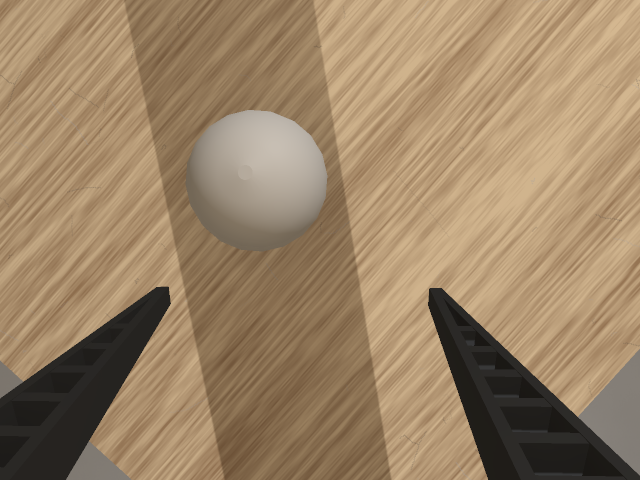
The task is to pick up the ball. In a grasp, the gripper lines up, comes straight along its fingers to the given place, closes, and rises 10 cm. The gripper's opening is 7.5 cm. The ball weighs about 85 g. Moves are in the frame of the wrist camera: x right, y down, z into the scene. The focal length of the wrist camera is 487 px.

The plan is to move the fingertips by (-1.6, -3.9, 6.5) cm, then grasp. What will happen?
It slips out of the fingers as they lift.

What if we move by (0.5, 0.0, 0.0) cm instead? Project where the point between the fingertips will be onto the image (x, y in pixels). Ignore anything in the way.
(315, 296)

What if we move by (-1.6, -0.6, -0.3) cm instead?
(241, 274)

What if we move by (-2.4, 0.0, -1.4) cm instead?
(202, 302)

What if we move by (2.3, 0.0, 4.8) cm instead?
(363, 281)

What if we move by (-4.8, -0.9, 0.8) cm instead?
(144, 262)

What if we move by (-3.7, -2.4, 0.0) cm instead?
(171, 214)

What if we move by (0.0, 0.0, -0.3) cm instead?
(297, 297)

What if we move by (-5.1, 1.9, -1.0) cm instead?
(107, 368)
